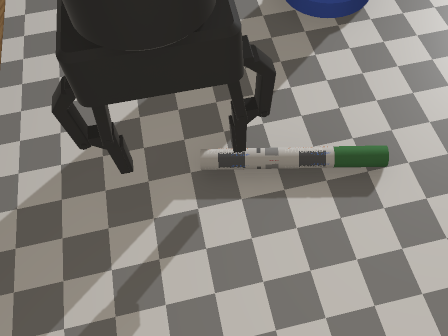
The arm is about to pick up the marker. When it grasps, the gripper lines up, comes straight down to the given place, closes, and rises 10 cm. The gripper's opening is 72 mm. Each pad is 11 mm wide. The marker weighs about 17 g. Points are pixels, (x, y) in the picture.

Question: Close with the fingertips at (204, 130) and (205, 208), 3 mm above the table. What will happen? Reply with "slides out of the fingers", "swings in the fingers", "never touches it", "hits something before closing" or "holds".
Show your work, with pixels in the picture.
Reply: Way in: clear.
The fingers overlap it by 13 mm from their tips.
Width at the pads: 15 mm
Once gripped, the pads press on it head-on.
Weight: about 17 g
Center of mass: (293, 157), 68 mm horizontally from the middle of where it's gripped
The pads can hold that.
Answer: holds
